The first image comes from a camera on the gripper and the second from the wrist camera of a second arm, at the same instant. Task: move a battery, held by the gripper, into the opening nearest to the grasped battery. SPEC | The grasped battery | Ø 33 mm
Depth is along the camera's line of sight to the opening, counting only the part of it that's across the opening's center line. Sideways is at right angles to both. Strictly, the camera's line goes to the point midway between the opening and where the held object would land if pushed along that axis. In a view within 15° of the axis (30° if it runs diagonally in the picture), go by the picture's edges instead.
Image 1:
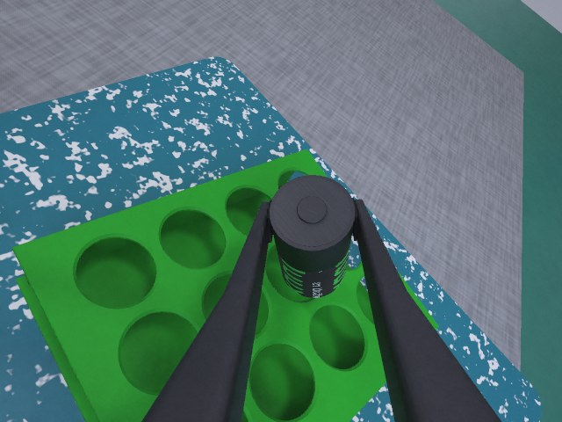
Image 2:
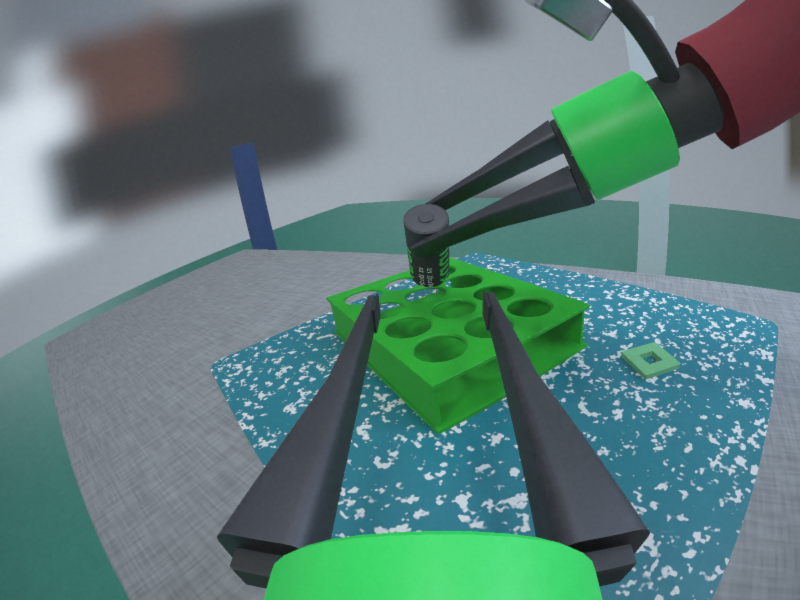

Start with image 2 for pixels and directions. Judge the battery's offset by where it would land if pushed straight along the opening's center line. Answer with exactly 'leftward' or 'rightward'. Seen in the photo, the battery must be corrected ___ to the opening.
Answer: leftward
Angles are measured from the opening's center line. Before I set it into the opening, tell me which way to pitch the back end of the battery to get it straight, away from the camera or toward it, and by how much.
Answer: Away from the camera by 30.7°
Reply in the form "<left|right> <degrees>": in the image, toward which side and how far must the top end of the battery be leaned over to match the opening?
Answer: left 2.2
